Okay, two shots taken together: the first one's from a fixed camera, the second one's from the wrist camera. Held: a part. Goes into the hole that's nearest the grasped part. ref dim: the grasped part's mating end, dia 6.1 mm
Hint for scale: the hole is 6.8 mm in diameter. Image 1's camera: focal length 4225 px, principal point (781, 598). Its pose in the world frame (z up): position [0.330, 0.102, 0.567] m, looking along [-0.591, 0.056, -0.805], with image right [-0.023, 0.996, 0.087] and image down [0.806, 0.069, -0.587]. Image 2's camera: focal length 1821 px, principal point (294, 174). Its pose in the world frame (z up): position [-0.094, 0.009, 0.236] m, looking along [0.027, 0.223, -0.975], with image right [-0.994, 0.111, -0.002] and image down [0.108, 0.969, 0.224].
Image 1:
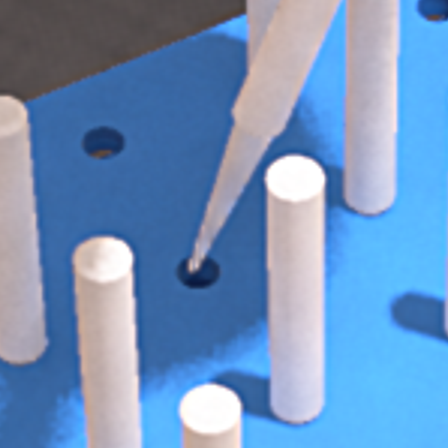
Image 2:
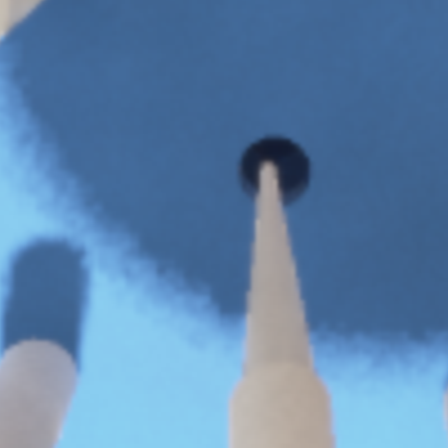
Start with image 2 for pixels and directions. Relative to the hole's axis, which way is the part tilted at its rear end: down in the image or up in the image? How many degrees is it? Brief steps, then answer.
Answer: Tip at (267, 168)
30 mm back along its center line: (277, 356)
If it were straight, that would be at (261, 254)
The difference has a component of 106.7 px down in the image
At about 12.41 px/mm, that's 106.7 / 12.41 = 8.6 mm
Its rear end leans asin(8.6 / 30) = 17° that way, so its tip points up in the image
So: 17° down
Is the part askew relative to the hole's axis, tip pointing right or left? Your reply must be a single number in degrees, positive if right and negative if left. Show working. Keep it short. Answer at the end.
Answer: Tip at (267, 168)
30 mm back along its center line: (277, 356)
If it were straight, that would be at (261, 254)
The difference has a component of 15.9 px right
At about 12.95 px/mm, that's 15.9 / 12.95 = 1.2 mm
Its rear end leans asin(1.2 / 30) = 2° that way, so its tip points left
So: -2
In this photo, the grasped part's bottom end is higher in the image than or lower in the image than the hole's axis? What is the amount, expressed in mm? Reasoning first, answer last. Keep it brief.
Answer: Tip at (267, 168), hole at (274, 172)
Gap along the axis ≈ 1.3 mm
Pushed straight in, it lands at (267, 165)
Its miss has a component of 7.1 px up in the image
Scale that way ≈ 10.47 px/mm
Offset = 7.1 / 10.47 = 0.7 mm
So: 0.7 mm higher
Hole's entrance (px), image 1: (198, 271)
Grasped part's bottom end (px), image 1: (192, 268)
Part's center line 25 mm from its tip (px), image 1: (237, 165)
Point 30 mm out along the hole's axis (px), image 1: (193, 138)
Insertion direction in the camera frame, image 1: [-0.09, 0.59, 0.80]
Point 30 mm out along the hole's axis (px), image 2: (269, 258)
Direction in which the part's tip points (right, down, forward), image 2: [-0.04, -0.49, 0.87]
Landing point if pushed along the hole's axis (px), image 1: (192, 274)
